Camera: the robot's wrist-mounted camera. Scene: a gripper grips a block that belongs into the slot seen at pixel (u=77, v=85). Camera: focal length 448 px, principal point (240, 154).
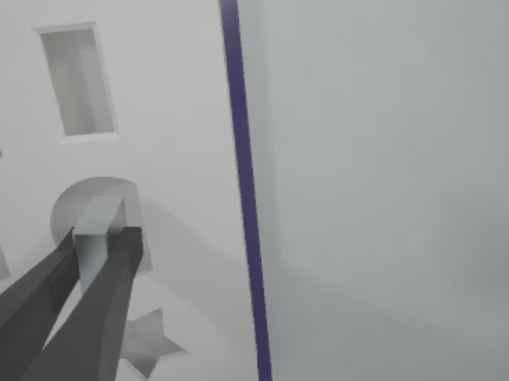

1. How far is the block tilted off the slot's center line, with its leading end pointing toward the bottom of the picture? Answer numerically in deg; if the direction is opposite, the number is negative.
1

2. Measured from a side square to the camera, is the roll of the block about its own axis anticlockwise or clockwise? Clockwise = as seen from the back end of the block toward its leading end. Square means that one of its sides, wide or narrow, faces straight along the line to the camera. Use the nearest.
anticlockwise

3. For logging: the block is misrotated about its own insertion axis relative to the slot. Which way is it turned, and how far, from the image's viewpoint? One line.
clockwise 5 degrees

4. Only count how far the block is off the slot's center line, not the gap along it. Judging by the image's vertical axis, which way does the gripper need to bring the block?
Up

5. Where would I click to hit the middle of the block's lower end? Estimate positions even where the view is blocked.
(113, 231)

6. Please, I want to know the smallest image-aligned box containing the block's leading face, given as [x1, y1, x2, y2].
[96, 196, 129, 263]

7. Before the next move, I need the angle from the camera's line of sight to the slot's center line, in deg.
23

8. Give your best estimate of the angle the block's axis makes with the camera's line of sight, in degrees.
33

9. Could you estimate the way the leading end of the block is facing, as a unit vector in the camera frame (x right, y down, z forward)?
[-0.03, -0.36, 0.93]

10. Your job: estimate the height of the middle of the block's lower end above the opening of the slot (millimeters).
7.5

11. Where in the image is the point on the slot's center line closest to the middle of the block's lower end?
(67, 92)

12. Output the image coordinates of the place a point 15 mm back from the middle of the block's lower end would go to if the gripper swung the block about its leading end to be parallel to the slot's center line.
(98, 261)

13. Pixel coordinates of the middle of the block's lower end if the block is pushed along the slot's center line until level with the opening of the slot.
(120, 218)
